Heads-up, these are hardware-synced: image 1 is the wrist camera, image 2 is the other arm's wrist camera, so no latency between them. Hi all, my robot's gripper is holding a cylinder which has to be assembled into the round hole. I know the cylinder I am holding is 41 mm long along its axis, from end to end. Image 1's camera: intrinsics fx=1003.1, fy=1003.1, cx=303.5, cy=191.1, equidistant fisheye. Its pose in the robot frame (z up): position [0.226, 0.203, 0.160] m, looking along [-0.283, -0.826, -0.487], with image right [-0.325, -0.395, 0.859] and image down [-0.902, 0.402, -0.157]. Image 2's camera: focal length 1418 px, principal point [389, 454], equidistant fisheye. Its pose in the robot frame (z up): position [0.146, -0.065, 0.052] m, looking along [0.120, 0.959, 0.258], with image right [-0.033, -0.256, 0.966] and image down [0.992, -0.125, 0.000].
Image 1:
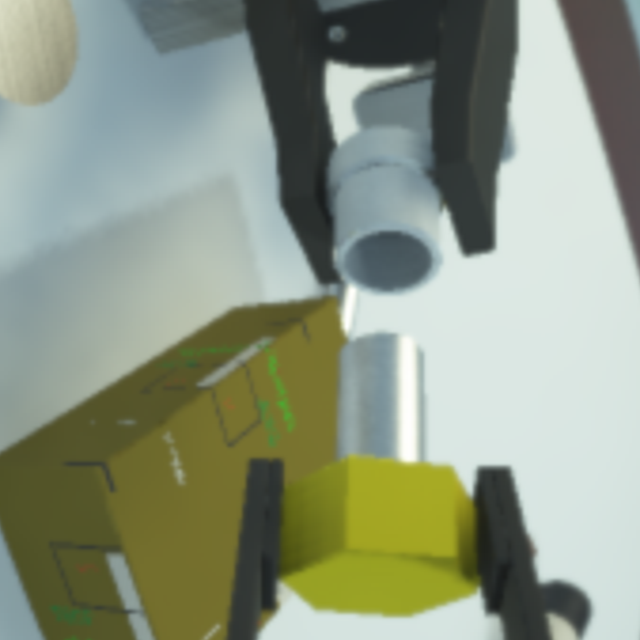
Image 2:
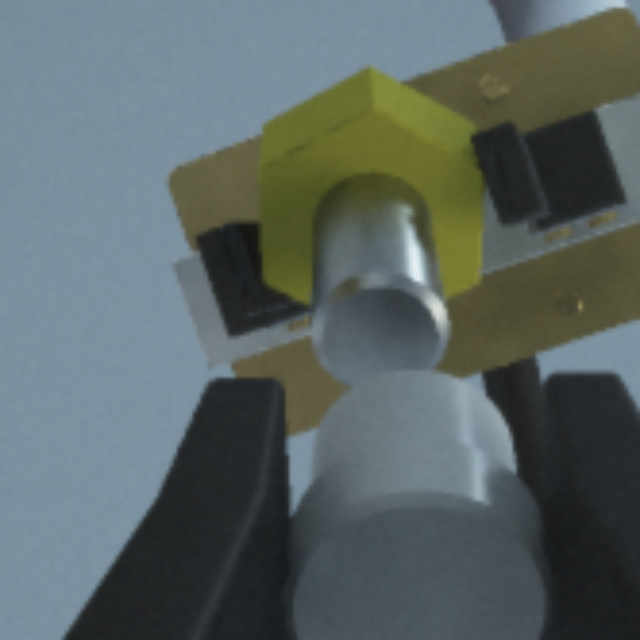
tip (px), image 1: [381, 352]
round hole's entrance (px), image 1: [388, 262]
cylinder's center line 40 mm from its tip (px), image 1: [379, 580]
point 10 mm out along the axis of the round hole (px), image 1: [389, 306]
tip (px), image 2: [380, 338]
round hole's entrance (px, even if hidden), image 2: [412, 456]
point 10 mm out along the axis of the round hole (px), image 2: [409, 405]
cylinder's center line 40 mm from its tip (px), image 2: [368, 181]
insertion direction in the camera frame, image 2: [0.01, 0.51, -0.86]
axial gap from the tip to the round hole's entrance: 15 mm
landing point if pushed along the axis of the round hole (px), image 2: [381, 411]
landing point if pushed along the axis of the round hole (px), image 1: [380, 283]
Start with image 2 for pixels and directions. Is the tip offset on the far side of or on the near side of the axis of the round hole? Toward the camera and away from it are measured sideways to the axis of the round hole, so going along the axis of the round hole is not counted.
near side
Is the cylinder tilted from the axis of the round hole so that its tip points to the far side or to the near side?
far side
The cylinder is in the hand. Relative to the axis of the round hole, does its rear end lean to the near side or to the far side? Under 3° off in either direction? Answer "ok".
near side
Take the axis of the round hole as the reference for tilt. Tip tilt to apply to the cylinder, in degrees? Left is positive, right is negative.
+2°
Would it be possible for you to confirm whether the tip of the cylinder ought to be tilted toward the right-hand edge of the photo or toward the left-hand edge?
It ought to be tilted toward the left-hand edge.
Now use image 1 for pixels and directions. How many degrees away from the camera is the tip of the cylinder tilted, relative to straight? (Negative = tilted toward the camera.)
-4°
